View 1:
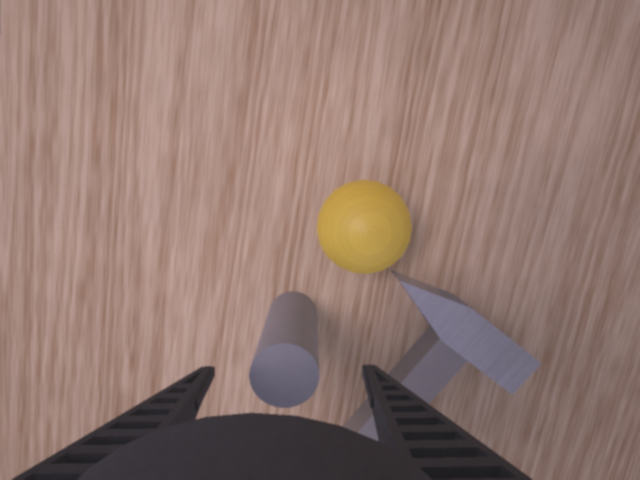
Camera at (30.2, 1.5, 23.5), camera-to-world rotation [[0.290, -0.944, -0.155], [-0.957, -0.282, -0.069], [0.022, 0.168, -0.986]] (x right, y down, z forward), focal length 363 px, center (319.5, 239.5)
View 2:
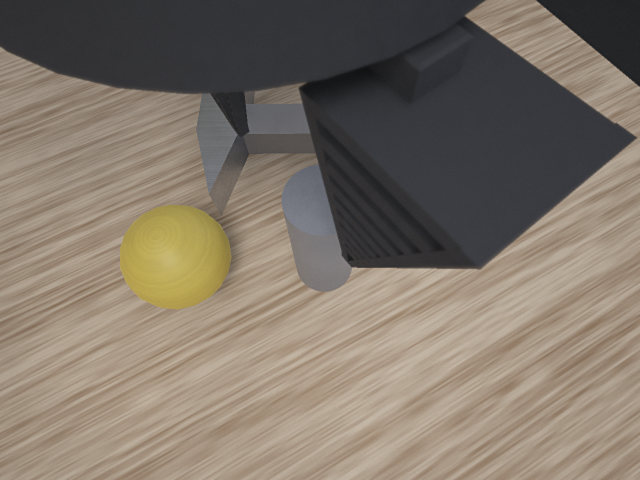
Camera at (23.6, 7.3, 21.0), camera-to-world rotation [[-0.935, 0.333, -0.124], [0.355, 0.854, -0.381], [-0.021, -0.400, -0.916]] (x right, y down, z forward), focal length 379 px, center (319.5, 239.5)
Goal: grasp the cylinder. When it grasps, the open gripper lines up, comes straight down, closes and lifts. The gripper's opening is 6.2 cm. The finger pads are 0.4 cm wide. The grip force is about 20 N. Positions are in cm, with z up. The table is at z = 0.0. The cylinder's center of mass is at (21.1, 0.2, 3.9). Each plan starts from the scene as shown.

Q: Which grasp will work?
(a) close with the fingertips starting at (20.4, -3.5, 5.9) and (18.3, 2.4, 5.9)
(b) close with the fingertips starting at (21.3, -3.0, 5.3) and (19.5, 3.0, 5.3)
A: (b)

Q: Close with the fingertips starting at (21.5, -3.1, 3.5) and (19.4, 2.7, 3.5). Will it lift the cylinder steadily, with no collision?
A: Yes

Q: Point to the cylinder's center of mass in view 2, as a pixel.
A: (323, 237)

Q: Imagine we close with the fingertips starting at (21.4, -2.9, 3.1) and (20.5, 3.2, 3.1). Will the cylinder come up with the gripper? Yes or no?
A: Yes

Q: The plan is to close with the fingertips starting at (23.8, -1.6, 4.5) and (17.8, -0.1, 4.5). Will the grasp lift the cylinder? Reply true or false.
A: true

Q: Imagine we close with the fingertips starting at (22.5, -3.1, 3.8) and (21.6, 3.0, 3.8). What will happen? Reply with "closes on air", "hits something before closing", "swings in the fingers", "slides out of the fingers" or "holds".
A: holds

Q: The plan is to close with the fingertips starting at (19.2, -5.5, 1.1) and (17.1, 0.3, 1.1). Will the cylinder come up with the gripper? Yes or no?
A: No

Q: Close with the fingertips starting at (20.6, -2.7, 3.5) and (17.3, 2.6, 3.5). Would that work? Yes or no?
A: No

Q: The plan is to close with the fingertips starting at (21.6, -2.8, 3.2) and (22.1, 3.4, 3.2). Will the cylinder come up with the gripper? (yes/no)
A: yes
